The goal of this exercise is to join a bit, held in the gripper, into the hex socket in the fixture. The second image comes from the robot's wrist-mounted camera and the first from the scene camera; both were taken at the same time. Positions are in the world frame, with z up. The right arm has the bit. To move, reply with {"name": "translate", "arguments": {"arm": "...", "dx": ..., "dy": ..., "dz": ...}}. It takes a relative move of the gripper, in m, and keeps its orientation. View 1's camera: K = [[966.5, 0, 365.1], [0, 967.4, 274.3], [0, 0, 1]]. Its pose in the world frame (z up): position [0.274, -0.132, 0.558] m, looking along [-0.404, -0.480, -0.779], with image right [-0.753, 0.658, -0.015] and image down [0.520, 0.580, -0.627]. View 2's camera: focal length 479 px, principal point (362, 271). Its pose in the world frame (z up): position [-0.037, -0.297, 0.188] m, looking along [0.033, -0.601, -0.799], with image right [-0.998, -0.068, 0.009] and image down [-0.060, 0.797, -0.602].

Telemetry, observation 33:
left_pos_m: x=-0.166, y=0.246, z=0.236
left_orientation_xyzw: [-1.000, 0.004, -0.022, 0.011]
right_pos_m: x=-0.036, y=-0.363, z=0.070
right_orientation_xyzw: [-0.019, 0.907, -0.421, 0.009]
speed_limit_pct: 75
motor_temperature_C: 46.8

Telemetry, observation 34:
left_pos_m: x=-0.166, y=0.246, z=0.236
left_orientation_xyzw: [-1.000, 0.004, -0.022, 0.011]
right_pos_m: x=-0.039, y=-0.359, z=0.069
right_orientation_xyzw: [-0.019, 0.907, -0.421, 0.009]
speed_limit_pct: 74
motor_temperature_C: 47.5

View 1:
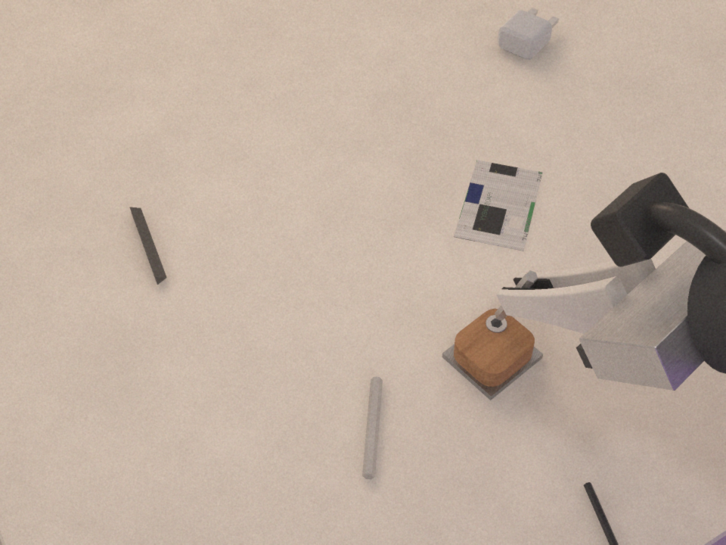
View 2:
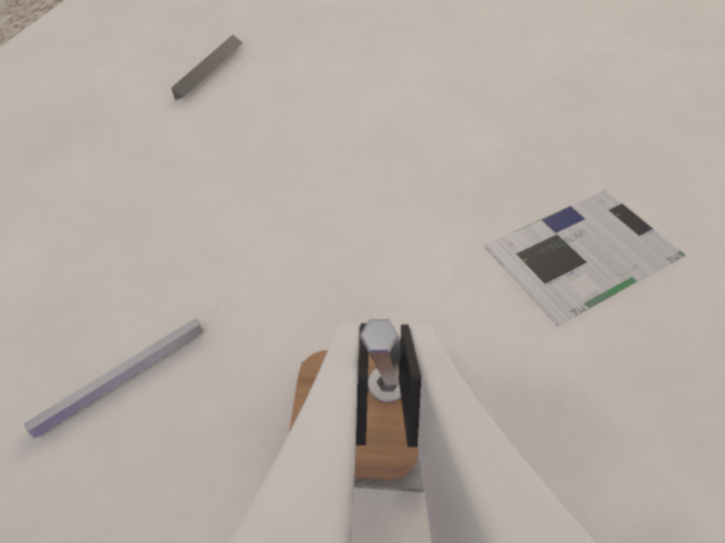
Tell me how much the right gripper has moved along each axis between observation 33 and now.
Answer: x=-0.003, y=0.004, z=-0.001
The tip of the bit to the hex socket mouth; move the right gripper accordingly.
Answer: {"name": "translate", "arguments": {"arm": "right", "dx": 0.001, "dy": -0.001, "dz": -0.009}}
